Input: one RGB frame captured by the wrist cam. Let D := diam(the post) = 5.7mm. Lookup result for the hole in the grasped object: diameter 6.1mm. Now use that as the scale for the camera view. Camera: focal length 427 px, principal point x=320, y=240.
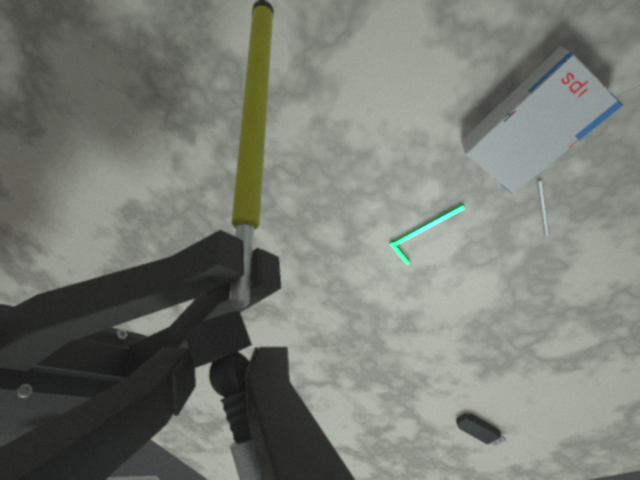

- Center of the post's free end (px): x=238, y=306
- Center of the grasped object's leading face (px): x=212, y=321
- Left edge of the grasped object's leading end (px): x=183, y=332
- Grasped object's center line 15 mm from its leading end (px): x=229, y=371
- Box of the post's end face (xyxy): [233, 304, 244, 308]
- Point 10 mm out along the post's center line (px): x=236, y=341
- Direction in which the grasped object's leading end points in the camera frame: [-0.38, -0.90, 0.20]
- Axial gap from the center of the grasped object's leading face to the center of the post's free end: 4 mm
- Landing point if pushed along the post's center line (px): x=213, y=309
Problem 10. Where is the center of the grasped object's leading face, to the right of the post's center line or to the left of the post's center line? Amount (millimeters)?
7 mm left
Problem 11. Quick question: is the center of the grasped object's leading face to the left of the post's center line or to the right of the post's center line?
Left
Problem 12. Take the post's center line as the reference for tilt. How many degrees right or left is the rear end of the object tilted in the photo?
24° right.
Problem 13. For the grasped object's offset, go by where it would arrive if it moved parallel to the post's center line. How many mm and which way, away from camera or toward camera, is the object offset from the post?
4 mm away from the camera.
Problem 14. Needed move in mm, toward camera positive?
4 mm
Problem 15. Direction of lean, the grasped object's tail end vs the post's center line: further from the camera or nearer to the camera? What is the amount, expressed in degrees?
9° further
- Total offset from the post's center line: 8 mm
